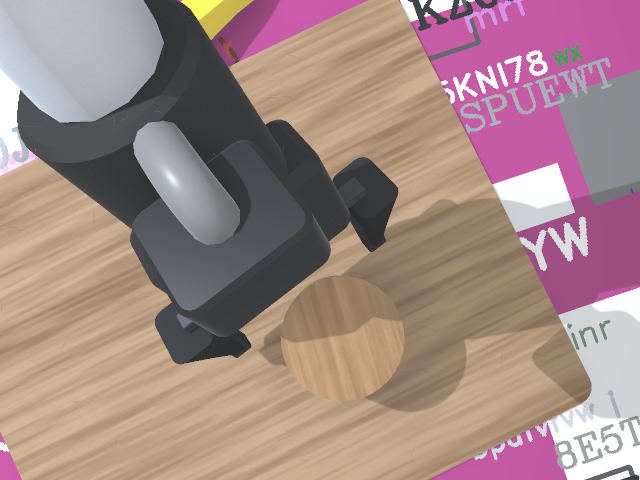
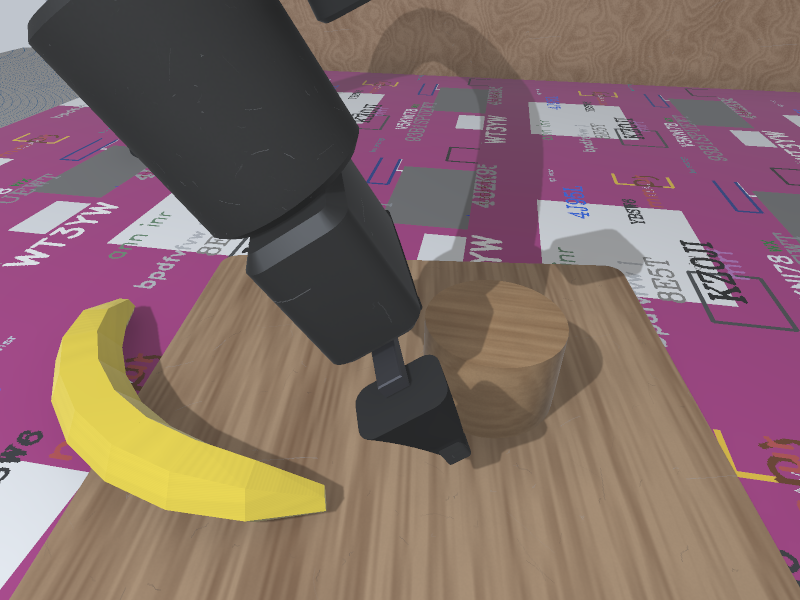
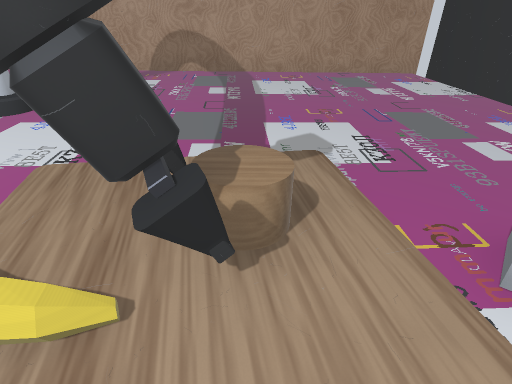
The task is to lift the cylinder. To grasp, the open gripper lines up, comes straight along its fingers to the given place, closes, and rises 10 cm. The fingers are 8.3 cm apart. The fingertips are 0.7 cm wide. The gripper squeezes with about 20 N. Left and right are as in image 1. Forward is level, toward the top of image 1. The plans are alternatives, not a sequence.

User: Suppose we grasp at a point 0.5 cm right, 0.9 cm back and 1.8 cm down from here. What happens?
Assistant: A finger hits the table on the way in.

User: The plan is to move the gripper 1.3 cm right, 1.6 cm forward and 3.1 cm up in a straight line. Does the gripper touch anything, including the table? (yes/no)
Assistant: no

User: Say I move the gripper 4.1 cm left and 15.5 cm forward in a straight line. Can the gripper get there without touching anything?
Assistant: No.

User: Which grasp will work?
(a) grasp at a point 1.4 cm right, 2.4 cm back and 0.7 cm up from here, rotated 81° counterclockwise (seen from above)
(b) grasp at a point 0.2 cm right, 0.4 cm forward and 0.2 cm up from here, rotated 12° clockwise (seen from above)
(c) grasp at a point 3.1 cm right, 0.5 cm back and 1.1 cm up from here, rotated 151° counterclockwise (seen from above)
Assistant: (a)

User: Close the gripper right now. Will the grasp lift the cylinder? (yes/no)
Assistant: no

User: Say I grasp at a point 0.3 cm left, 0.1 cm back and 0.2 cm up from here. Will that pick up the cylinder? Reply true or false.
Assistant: false

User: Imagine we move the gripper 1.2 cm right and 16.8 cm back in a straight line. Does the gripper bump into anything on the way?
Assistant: Yes

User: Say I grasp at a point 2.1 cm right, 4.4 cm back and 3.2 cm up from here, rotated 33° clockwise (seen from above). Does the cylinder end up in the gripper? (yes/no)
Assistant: no

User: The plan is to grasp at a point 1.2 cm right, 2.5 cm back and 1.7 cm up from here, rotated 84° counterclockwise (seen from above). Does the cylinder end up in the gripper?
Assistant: Yes.
